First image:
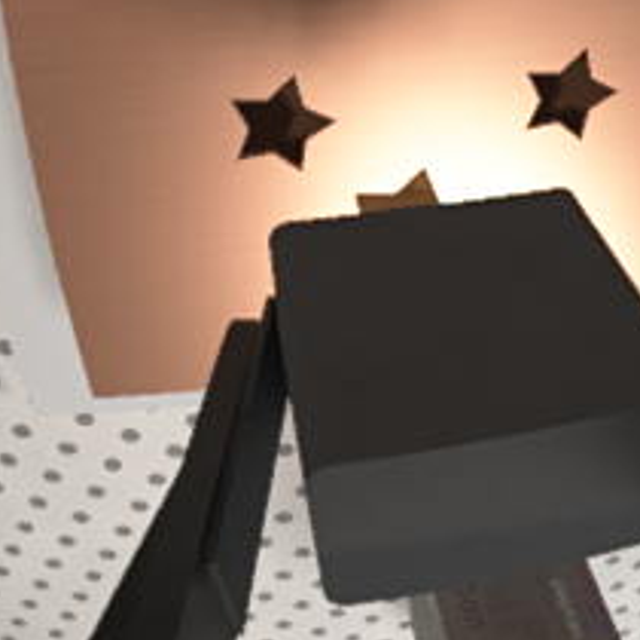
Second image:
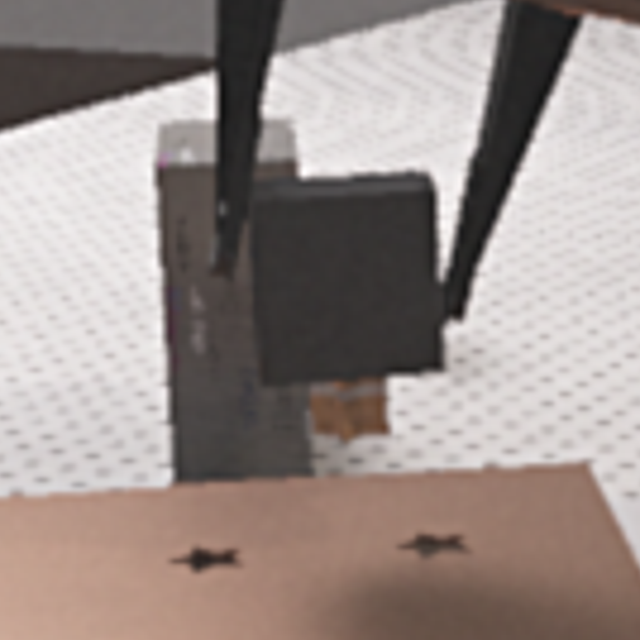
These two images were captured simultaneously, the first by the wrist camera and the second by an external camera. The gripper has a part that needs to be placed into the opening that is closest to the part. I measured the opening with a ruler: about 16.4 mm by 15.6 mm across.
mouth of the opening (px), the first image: (280, 126)
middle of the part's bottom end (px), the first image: (406, 218)
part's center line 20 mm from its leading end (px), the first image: (441, 314)
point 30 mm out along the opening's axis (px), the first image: (295, 241)
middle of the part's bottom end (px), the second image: (355, 431)
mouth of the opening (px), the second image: (434, 544)
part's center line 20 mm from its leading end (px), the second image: (349, 332)
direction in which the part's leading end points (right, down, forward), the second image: [0.04, 0.96, 0.27]
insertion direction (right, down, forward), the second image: [0.02, 0.96, 0.26]
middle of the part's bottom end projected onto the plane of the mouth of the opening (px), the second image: (359, 544)
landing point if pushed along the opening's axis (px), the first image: (378, 134)

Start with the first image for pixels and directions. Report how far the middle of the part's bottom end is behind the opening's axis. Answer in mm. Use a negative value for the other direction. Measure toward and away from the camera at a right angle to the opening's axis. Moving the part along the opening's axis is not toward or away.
4.9

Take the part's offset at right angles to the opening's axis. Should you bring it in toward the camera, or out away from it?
In toward the camera

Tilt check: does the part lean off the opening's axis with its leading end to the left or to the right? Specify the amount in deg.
1° left

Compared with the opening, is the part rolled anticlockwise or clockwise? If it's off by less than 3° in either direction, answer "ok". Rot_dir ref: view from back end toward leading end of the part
ok
